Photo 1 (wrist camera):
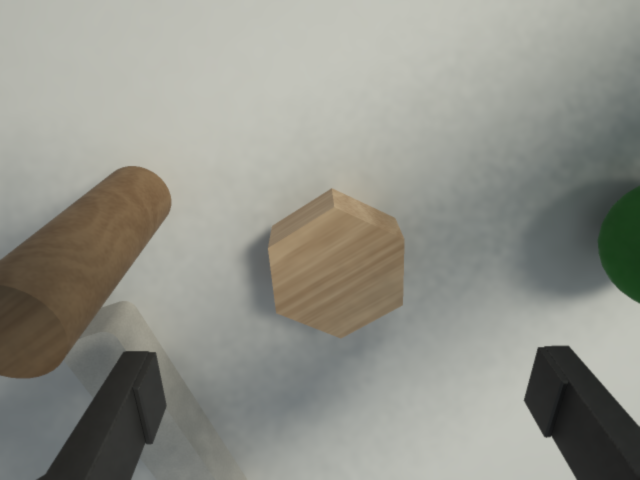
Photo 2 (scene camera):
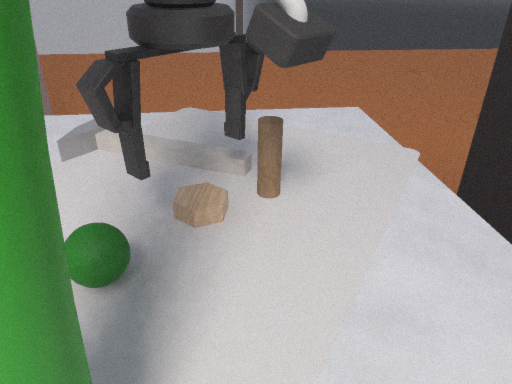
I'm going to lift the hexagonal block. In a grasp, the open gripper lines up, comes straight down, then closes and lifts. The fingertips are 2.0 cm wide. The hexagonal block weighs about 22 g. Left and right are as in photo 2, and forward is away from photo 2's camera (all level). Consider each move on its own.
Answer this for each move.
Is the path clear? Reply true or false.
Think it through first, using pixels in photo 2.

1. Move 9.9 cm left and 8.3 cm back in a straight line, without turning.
Path of the gripper's tip: [191, 153] to [42, 198]
Height above the table: 6.0 cm to 6.0 cm
Nothing is in the way.
Answer: true

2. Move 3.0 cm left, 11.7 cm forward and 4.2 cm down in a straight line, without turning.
Path of the gripper's tip: [191, 153] to [182, 146]
Height above the table: 6.0 cm to 1.8 cm
Nothing is in the way.
Answer: true

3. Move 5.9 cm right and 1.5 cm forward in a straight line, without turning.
Path of the gripper's tip: [191, 153] to [255, 148]
Height above the table: 6.0 cm to 6.0 cm
After 1.6 cm, a finger hits the wooden cylinder at [261, 116].
Answer: false

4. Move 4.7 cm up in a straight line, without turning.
Path of the gripper's tip: [191, 153] to [187, 103]
Height above the table: 6.0 cm to 10.7 cm
Nothing is in the way.
Answer: true
